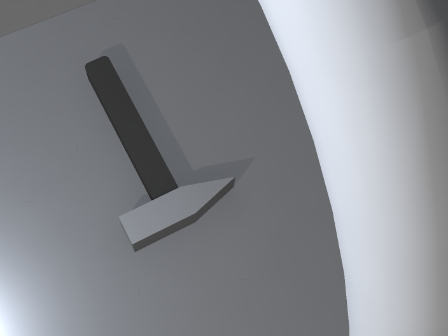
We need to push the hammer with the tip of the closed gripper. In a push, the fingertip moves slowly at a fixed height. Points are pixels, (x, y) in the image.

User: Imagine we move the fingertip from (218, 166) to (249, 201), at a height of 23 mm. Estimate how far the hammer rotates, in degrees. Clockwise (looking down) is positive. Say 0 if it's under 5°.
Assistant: 17
